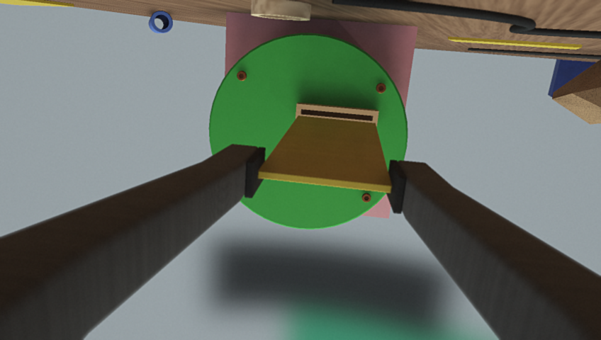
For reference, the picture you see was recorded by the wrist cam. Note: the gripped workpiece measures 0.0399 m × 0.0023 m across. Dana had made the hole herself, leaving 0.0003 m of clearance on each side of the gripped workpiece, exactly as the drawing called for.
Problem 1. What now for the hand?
It's lined up and straight, so guide it straight in.
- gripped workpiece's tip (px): (336, 121)
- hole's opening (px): (336, 115)
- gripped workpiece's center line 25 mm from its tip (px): (334, 131)
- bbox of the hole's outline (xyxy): [300, 109, 373, 121]
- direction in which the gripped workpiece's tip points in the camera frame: [0.12, -0.30, 0.95]

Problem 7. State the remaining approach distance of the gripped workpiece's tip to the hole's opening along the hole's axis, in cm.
Unclear when looking along the axis: roughly 1.3 to 3.8 cm. A side view would help.
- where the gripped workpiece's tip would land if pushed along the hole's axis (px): (337, 115)
